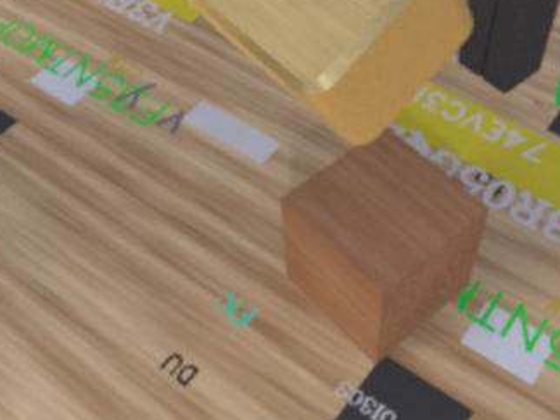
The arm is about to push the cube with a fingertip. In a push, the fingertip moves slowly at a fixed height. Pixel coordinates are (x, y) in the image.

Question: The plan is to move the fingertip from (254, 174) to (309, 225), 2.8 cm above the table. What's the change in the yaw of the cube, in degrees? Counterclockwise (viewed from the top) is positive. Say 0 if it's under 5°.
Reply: 15
